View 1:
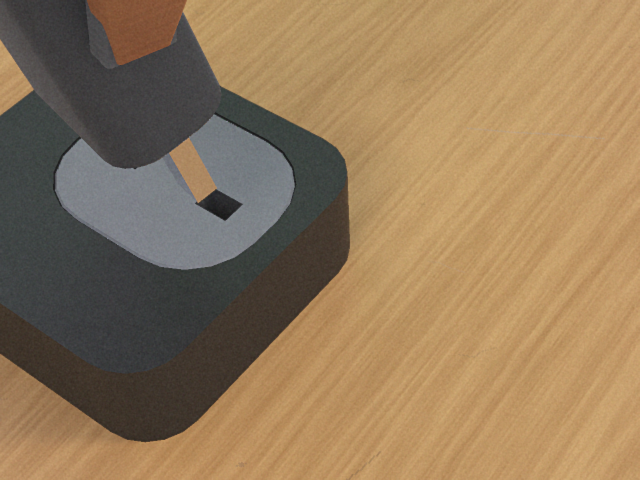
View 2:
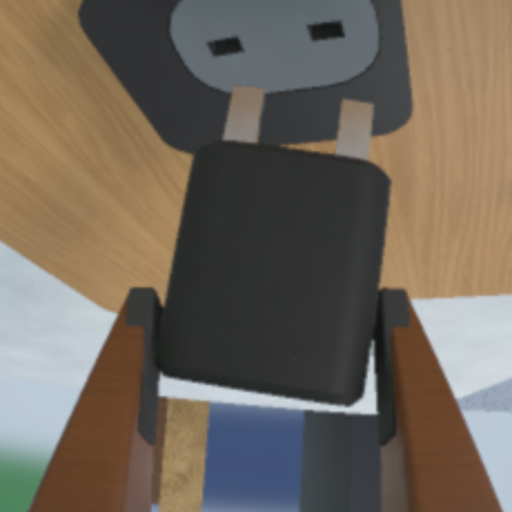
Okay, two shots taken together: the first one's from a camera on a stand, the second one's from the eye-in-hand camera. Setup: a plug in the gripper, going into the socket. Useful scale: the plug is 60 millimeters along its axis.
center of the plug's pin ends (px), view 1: (164, 156)
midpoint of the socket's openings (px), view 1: (173, 178)
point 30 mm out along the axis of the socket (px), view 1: (149, 52)
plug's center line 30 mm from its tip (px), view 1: (90, 30)
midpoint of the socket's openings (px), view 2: (274, 38)
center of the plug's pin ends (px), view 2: (303, 96)
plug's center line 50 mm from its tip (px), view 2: (265, 340)
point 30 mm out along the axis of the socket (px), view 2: (269, 150)
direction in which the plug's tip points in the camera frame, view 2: [0.16, -0.98, 0.11]
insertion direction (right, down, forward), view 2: [0.06, -0.94, 0.33]
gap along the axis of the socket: 13 mm
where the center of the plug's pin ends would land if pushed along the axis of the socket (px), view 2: (304, 52)
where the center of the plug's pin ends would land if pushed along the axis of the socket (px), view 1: (174, 207)
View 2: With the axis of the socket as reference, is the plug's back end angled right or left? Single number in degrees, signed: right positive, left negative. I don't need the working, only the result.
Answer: -6
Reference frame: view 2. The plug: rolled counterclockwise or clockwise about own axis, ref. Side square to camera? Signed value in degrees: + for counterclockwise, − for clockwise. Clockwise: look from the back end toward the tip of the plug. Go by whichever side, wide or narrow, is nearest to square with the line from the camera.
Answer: 2
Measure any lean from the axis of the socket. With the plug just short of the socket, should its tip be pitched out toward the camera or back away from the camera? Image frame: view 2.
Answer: Back away from the camera
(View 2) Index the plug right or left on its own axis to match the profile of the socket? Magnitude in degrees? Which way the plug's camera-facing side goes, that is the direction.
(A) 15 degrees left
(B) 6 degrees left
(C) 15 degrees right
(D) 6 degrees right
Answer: A
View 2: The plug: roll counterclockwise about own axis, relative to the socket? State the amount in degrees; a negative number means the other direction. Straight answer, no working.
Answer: -15
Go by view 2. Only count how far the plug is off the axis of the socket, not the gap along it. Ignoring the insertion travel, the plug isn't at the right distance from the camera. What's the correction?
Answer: Bring it closer to the camera.
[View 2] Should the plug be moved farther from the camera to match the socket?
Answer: No
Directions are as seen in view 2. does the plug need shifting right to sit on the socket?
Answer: no
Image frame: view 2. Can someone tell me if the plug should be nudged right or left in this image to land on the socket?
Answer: It should be nudged left.
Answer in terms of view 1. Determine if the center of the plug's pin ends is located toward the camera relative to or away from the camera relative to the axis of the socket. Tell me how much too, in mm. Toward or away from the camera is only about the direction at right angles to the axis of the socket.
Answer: toward, 7 mm
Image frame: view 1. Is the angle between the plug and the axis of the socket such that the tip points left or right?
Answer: right
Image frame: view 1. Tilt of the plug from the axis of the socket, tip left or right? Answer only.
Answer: right
